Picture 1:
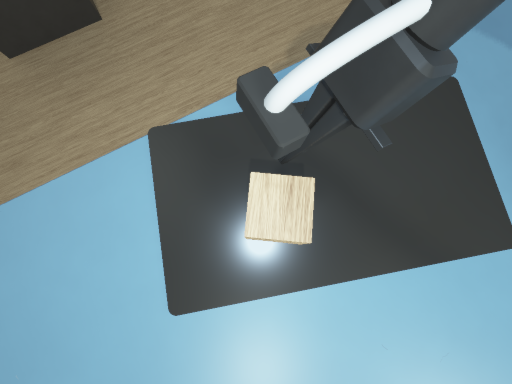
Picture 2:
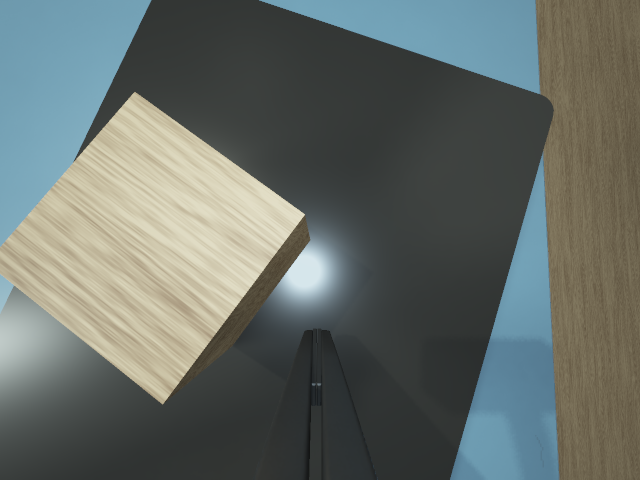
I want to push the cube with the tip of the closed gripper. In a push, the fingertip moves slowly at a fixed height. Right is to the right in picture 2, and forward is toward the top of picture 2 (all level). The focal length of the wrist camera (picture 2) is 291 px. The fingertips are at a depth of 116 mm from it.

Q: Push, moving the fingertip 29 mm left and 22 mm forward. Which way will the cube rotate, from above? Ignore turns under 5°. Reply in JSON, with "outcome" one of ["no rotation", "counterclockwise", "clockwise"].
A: {"outcome": "no rotation"}

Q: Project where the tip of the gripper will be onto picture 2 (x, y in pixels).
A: (245, 282)

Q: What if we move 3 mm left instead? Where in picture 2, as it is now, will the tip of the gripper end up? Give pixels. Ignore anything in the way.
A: (308, 337)

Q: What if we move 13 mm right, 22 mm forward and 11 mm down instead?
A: (346, 281)

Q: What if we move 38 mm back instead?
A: (316, 441)

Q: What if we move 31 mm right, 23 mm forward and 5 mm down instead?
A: (390, 278)

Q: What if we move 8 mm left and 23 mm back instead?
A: (296, 399)
